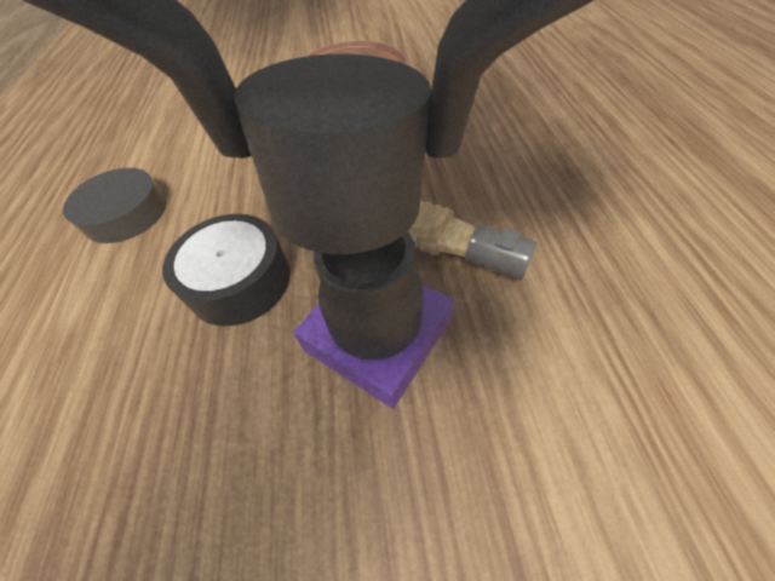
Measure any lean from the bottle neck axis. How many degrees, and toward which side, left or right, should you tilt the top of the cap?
4 degrees, left

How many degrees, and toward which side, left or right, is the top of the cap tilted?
4 degrees, right

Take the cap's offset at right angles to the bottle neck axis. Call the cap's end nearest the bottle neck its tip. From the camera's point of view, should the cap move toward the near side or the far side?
Toward the far side.

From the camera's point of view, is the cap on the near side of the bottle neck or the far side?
The near side.

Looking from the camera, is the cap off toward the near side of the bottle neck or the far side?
Near side

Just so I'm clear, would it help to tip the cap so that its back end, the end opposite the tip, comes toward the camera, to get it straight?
Yes

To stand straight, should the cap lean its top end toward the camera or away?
toward

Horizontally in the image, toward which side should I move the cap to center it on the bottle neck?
The right.
